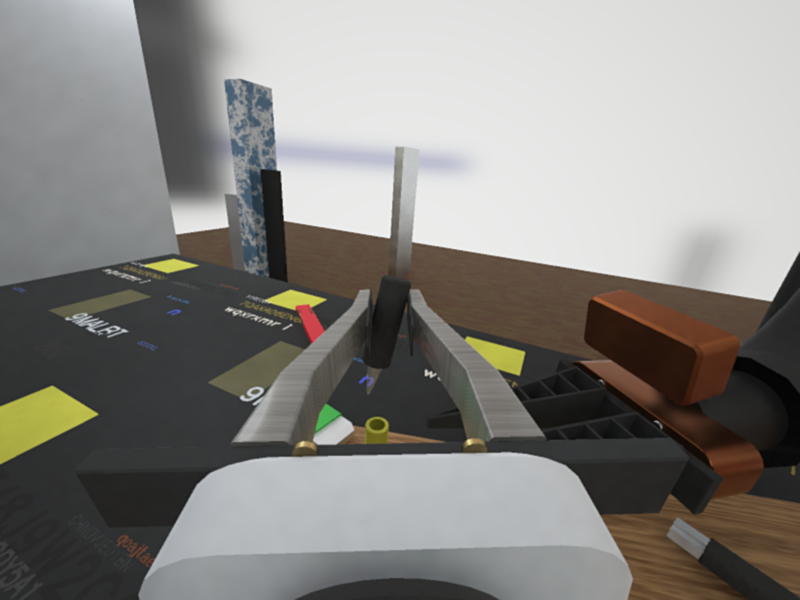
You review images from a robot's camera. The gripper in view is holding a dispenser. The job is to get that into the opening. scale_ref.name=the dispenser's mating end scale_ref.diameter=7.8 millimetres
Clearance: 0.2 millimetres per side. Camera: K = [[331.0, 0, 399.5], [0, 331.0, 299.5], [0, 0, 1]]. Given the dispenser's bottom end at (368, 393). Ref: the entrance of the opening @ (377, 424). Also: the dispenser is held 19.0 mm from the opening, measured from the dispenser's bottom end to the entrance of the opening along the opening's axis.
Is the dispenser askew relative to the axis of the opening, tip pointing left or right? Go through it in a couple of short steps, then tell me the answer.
Tip at (368, 393)
50 mm back along its center line: (393, 294)
If it were straight, that would be at (371, 297)
The difference has a component of 21.4 px right
At about 2.26 px/mm, that's 21.4 / 2.26 = 9.5 mm
Its tail end leans asin(9.5 / 50) = 11° that way, so its tip points left
Answer: left

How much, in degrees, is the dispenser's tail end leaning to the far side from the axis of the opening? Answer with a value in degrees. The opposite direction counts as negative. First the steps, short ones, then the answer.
If it were straight, the dispenser would be seen about 52° from end-on
It's seen about 63° from end-on
Its tail end leans 63 - 52 = 11° to the far side, so its tip points to the near side
Answer: +11

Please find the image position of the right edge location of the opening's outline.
(385, 424)

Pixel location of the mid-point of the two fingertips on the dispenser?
(389, 303)

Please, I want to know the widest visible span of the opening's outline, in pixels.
16 px

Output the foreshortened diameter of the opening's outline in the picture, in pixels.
12 px

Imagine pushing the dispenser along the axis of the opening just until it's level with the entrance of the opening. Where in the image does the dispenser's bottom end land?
(366, 424)
